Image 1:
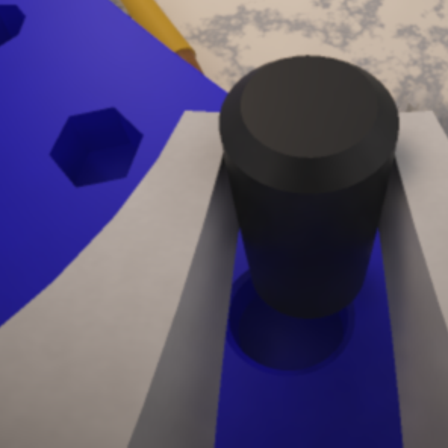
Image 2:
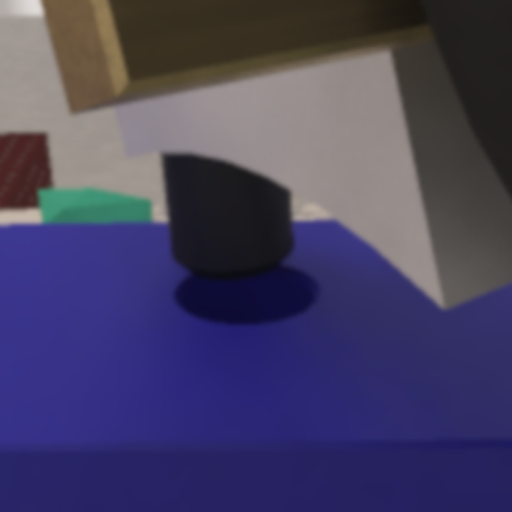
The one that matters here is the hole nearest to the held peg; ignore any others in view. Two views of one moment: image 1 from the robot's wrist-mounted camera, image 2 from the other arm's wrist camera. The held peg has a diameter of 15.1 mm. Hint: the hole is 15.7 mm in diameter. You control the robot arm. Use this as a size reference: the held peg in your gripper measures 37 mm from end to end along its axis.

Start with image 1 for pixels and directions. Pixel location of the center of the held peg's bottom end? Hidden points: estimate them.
(308,272)
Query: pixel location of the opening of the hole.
(288,315)
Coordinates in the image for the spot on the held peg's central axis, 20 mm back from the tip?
(308,205)
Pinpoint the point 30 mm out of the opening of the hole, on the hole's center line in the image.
(275,243)
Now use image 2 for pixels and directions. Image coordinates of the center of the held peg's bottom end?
(234,264)
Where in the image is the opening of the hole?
(247,291)
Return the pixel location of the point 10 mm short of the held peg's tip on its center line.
(227,186)
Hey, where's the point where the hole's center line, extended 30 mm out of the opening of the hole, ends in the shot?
(239,32)
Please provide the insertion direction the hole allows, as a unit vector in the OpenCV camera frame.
[0.02, 0.89, 0.45]
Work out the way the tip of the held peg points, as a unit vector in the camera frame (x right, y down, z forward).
[0.07, 0.92, 0.39]
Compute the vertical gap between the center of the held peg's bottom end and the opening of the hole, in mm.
1
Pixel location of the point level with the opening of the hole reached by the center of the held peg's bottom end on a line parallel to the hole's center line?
(234,269)
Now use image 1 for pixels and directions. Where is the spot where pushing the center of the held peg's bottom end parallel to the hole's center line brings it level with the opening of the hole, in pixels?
(308,274)
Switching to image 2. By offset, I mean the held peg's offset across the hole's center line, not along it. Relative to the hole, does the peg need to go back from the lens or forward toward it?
Forward toward the lens, 7 mm.
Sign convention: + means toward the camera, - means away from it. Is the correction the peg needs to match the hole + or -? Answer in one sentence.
The correction is +.
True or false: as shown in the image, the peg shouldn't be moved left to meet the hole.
True
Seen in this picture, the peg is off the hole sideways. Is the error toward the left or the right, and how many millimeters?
Toward the left, 1 mm
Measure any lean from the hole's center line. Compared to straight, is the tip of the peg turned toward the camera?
Yes
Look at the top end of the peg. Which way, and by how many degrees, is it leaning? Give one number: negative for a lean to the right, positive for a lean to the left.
+2.6°
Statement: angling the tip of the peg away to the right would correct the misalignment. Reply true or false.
false
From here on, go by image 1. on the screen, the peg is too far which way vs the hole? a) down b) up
b
